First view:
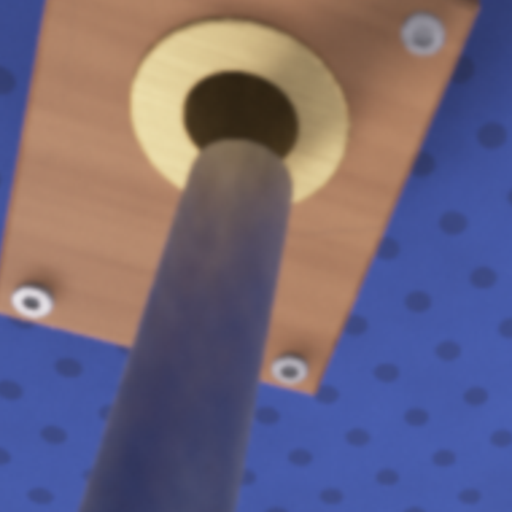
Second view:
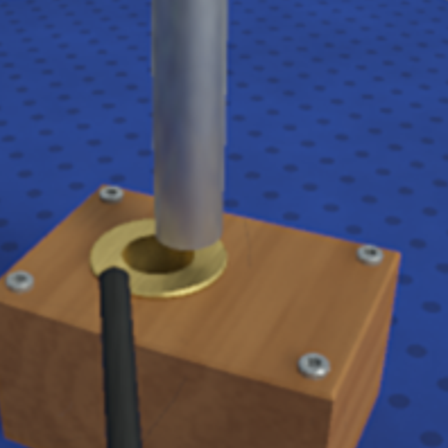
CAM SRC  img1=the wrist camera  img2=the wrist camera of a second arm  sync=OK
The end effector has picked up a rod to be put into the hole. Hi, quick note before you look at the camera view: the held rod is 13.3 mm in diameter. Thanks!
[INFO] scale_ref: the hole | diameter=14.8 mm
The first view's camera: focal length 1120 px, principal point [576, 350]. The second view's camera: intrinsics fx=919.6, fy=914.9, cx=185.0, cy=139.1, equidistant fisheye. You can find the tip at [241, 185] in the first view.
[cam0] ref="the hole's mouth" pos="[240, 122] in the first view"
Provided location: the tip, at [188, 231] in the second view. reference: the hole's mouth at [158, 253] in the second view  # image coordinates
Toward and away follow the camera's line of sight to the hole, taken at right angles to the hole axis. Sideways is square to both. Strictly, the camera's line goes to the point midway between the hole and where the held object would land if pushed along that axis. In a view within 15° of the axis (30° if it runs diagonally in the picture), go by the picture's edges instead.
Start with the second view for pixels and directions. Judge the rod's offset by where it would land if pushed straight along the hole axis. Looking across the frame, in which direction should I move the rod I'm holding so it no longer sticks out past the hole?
To the left.

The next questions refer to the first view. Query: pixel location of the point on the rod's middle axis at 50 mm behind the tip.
[171, 463]

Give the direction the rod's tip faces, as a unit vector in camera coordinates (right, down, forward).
[-0.09, -0.64, 0.76]

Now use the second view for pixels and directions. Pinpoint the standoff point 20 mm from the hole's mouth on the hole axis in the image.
[156, 166]

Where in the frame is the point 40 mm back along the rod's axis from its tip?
[189, 41]

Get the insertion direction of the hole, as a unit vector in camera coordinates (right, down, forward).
[0.00, 0.89, 0.45]

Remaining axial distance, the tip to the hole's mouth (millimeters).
5.5 mm

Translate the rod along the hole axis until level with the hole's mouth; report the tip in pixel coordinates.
[188, 254]

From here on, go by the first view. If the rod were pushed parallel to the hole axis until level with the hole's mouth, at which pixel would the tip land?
[247, 163]

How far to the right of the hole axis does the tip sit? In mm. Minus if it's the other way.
2.0

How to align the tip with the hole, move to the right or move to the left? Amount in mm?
left, 2.0 mm
